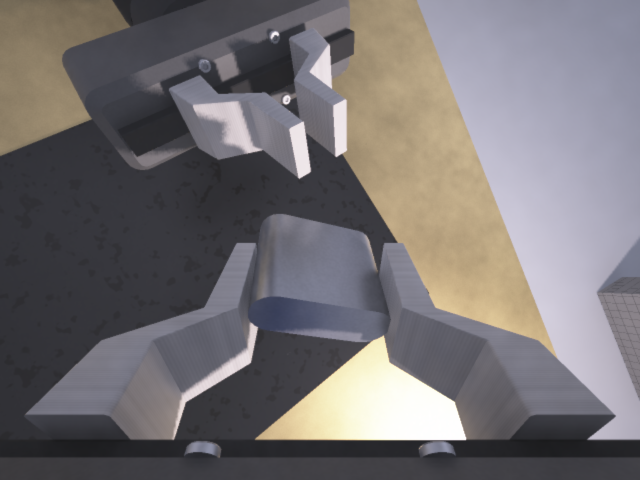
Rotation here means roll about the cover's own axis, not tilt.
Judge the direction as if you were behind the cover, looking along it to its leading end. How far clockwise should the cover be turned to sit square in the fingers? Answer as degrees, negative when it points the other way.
-18
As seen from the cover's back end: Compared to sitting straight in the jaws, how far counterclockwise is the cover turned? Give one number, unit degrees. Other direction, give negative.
-18
